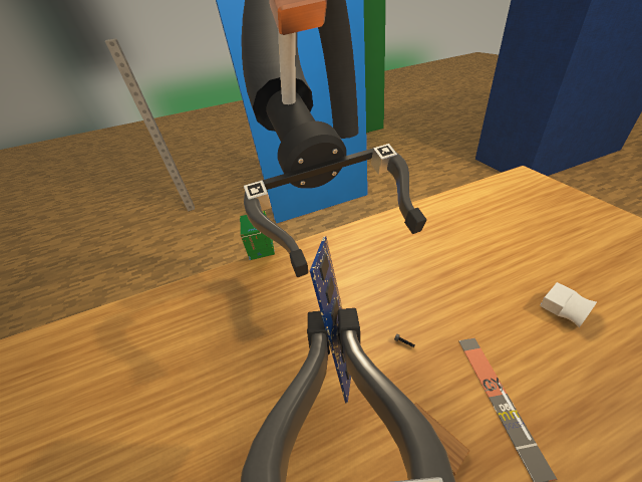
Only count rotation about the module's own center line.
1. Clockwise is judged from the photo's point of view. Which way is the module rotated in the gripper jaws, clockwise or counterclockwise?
Counterclockwise
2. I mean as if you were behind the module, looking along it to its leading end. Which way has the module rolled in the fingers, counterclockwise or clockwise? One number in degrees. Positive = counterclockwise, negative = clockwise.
+7
